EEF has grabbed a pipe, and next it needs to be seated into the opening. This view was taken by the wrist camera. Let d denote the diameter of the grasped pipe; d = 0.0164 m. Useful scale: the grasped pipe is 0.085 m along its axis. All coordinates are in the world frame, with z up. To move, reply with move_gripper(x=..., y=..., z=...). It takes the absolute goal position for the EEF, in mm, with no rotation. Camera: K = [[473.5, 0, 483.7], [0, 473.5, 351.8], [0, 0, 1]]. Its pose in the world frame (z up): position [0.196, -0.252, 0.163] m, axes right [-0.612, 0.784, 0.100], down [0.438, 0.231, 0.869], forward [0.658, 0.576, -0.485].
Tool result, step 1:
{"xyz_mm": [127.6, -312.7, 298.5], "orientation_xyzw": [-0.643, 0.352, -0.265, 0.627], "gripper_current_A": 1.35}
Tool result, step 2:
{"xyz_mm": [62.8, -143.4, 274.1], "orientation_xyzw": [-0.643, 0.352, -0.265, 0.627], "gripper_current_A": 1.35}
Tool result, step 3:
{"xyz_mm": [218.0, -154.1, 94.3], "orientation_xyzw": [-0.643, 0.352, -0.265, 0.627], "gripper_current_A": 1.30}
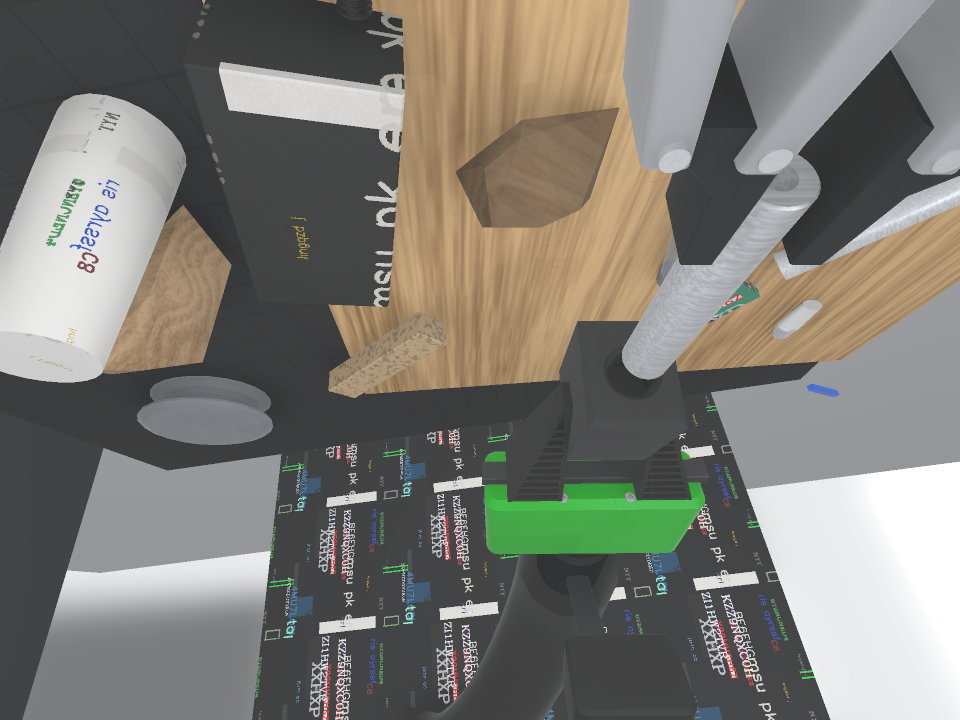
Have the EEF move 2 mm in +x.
move_gripper(x=220.0, y=-154.1, z=94.3)
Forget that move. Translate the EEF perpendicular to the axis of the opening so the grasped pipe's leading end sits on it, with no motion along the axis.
move_gripper(x=219.0, y=-155.3, z=95.2)
